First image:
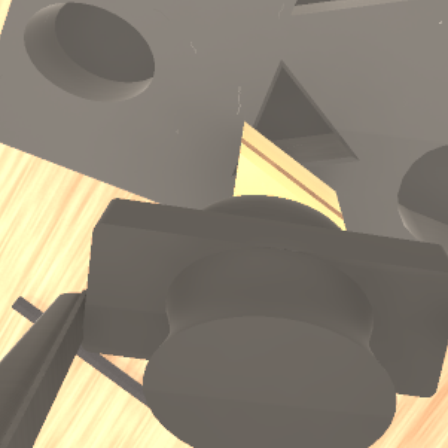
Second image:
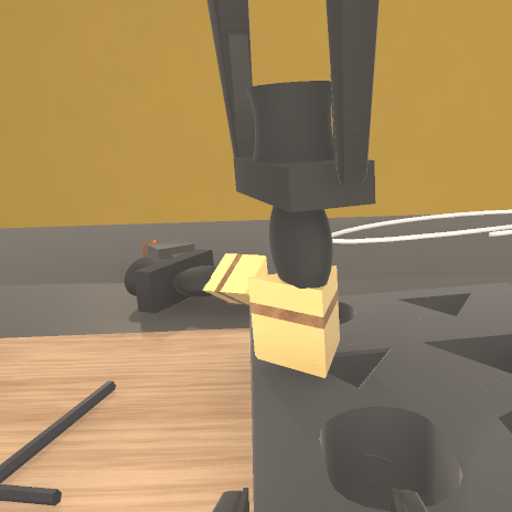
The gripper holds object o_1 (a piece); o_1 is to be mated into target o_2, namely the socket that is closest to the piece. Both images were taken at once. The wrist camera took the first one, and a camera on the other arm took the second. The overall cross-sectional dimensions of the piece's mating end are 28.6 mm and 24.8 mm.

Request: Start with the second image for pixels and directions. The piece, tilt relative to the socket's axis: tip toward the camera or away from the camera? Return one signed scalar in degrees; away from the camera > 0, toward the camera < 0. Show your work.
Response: If it were straight, the piece would be seen about 68° from end-on
It's seen about 68° from end-on
Its rear end leans 68 - 68 = 0°
Answer: 0

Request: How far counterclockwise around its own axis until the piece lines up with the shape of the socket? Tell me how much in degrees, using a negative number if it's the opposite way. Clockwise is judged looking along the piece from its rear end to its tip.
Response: -14

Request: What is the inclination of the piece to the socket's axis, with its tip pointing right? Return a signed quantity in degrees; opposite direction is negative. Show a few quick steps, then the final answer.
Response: Tip at x=307, y=359
50 mm back along its center line: x=296, y=194
If it were straight, that would be at x=296, y=194
The difference has a component of 0.0 px left
At about 3.54 px/mm, that's 0.0 / 3.54 = 0.0 mm
Its rear end leans asin(0.0 / 50) = 0° that way
Answer: 0

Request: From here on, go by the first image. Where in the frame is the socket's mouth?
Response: x=290, y=133

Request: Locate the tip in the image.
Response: x=269, y=180

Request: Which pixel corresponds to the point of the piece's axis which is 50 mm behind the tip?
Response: x=269, y=282

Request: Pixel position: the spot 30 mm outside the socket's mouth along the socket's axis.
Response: x=295, y=175

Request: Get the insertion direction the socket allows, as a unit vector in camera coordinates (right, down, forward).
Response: [0.00, -0.22, 0.97]

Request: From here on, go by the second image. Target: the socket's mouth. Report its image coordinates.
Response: x=348, y=362

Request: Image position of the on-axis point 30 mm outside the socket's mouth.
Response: x=344, y=268

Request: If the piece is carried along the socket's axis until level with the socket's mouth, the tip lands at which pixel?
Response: x=307, y=365

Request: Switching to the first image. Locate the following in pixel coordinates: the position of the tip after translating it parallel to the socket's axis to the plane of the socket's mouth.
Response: x=269, y=177

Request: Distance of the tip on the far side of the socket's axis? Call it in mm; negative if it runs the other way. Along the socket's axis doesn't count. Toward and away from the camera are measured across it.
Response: 11.1

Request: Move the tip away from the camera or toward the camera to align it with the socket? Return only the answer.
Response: Toward
